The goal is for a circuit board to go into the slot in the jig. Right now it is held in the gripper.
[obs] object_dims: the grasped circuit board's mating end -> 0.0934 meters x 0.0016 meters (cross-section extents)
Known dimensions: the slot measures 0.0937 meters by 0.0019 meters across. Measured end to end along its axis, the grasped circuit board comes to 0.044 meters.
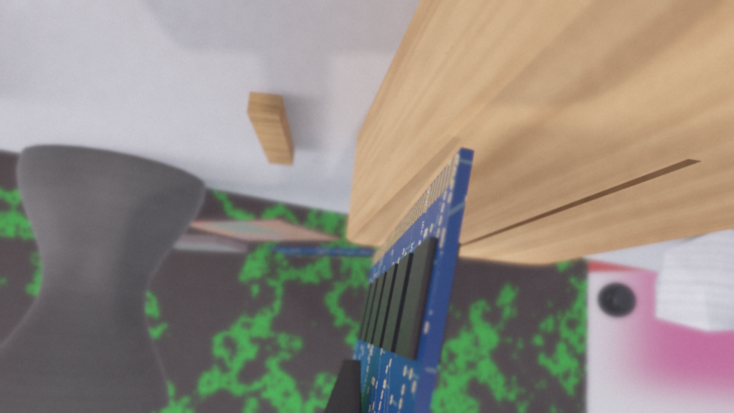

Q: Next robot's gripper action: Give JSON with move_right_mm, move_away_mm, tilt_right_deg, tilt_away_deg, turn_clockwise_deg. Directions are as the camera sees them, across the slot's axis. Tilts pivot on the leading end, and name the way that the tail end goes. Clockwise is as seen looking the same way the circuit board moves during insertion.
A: {"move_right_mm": 23.4, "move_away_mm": 9.0, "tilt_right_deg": 6, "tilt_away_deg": 2, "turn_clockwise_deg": 5}
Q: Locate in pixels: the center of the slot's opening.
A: (522, 223)
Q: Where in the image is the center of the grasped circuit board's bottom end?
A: (403, 223)
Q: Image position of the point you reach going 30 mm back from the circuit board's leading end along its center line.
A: (371, 381)
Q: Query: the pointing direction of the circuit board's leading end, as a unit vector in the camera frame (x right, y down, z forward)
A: [0.20, -0.95, 0.22]
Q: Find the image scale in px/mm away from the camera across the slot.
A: 1.1
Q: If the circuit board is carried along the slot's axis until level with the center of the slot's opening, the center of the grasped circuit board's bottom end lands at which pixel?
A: (404, 207)
